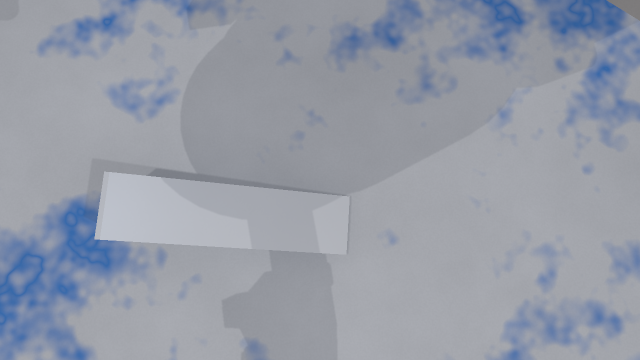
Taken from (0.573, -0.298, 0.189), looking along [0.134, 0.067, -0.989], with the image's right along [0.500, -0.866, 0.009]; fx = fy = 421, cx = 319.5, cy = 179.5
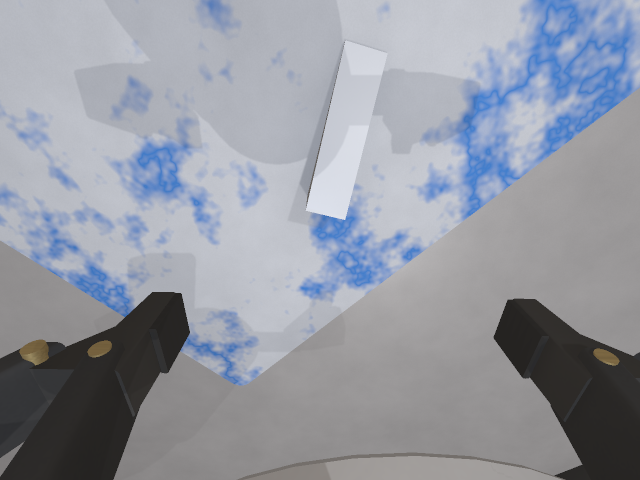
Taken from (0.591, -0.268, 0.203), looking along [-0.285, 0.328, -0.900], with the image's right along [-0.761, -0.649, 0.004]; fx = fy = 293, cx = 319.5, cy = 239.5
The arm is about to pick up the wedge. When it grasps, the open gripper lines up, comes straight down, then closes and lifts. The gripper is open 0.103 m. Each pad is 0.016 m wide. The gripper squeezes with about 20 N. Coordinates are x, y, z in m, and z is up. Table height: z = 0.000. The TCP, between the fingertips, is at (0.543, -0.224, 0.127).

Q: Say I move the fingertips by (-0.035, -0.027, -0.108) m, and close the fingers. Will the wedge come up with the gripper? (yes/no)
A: no

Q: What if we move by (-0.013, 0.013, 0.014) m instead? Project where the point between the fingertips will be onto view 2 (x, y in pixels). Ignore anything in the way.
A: (350, 391)

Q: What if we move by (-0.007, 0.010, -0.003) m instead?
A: (339, 337)
